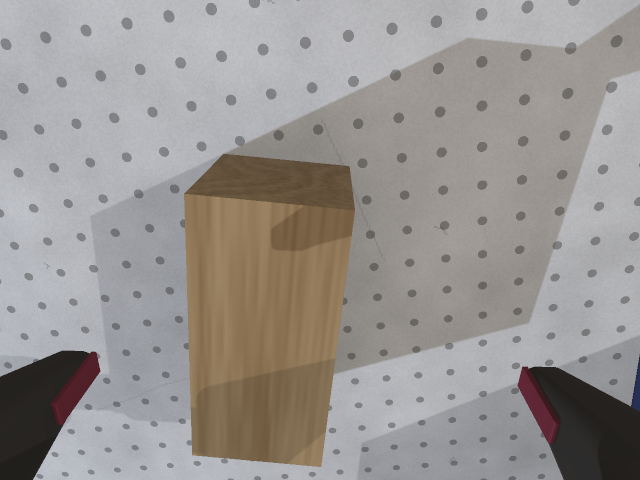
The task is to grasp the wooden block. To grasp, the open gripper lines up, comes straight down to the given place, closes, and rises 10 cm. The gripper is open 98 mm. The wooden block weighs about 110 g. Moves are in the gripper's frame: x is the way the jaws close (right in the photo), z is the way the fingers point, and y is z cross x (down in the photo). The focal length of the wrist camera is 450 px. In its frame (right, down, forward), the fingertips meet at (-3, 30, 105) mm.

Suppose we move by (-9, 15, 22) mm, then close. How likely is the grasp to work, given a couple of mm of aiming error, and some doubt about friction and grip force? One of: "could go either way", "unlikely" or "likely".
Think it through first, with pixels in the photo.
Open fingertips: (113, 353) and (448, 365)
Their height above the table: 49 mm
Way in: clear.
Between the pads: nothing. They close 3 mm short of it.
Answer: unlikely
